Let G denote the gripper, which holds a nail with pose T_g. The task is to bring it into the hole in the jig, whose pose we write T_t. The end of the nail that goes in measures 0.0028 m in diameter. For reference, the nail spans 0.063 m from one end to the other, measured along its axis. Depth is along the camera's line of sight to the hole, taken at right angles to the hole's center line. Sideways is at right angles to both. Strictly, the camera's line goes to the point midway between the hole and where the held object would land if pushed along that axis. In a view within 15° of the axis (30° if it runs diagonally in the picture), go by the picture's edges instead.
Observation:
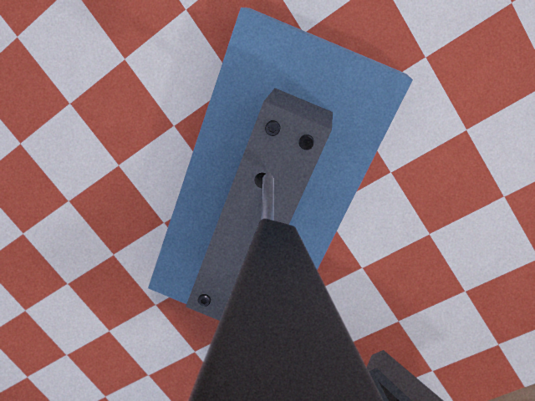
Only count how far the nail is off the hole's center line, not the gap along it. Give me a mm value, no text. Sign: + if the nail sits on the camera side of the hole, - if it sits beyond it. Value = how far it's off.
3
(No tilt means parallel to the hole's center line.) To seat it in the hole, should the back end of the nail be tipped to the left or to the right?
left
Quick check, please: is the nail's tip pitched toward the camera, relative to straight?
Yes
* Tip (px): [268, 171]
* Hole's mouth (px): [262, 180]
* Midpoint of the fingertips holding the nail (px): [267, 253]
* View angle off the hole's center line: 21 degrees
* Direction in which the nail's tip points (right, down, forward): [0.01, -0.48, 0.88]
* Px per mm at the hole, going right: 3.6
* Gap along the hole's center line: 1 mm
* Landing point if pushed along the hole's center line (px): [269, 170]
